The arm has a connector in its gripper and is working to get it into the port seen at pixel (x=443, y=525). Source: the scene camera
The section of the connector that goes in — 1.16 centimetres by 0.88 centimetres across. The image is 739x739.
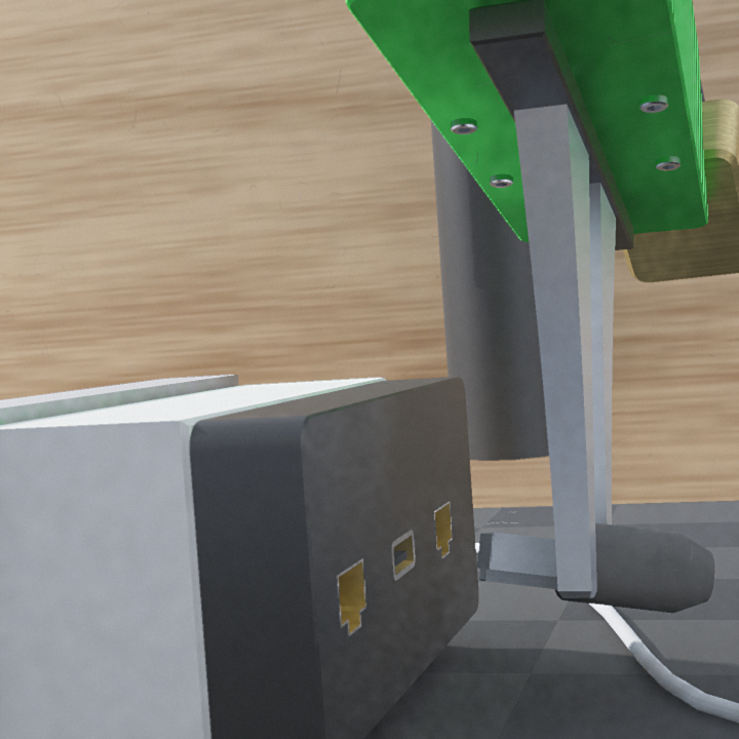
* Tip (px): (484, 550)
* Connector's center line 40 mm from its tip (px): (695, 575)
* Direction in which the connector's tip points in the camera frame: [-0.99, -0.13, -0.10]
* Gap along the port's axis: 12.8 mm
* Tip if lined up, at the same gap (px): (505, 524)
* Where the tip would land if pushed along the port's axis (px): (417, 551)
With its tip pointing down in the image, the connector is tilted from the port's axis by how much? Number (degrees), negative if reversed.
-7.6
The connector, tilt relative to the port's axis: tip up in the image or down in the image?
Up
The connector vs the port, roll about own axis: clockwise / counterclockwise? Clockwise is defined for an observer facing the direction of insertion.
Clockwise
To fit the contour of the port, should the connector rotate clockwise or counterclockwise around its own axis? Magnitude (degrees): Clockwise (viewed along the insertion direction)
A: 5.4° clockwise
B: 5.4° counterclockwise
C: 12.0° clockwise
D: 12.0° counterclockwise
D
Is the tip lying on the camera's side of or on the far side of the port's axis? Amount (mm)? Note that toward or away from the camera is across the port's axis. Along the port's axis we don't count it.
Camera's side, 20.1 mm
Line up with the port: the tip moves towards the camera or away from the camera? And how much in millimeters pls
Away, 20.1 mm
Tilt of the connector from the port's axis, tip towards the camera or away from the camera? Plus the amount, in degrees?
Towards, 24.0°
